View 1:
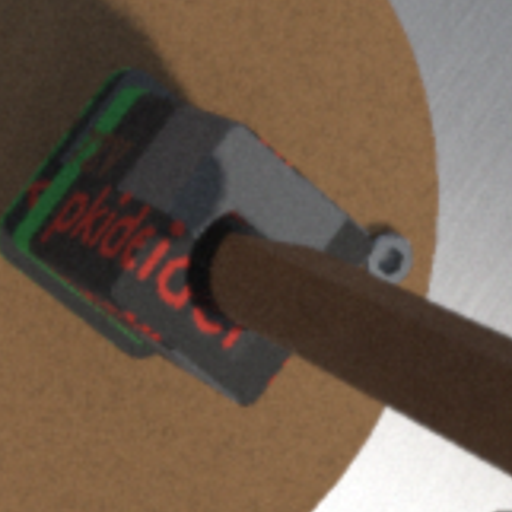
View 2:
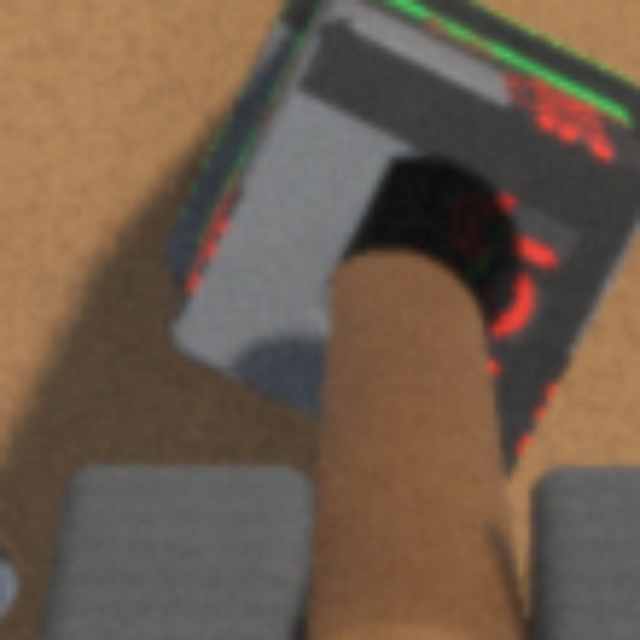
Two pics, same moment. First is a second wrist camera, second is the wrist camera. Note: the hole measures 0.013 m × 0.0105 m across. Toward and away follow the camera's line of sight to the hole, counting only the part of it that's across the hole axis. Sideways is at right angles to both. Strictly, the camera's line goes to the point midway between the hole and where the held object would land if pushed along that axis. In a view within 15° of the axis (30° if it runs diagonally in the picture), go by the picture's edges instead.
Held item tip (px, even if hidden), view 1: [260, 269]
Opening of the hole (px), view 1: [244, 268]
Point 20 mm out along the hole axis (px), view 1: [340, 315]
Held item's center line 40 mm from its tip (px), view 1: [487, 383]
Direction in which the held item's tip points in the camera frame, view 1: [-0.27, -0.29, 0.92]
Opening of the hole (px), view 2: [412, 262]
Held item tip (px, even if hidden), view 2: [387, 345]
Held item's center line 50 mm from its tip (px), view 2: [390, 571]
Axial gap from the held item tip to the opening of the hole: 9.0 mm
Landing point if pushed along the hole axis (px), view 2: [388, 316]
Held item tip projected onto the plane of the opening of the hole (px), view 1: [219, 250]
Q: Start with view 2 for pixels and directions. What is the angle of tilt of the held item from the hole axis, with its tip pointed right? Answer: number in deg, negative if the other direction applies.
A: -1
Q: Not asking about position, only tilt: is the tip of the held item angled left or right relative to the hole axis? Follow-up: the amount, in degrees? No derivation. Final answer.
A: Left, 1°
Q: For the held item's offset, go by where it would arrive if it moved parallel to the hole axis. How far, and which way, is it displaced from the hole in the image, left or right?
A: 1.5 mm left
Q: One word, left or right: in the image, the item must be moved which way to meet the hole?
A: right
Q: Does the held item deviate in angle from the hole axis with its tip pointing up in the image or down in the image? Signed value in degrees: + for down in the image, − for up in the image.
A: 0
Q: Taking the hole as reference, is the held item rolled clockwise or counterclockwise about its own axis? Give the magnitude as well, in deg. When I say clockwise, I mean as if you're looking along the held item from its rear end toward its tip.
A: Counterclockwise, 27°
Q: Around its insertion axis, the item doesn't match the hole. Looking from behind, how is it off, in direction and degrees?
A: Counter-clockwise by 27°
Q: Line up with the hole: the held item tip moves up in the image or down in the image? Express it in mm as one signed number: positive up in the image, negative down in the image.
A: 3.3
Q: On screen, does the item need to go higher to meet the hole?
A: Yes
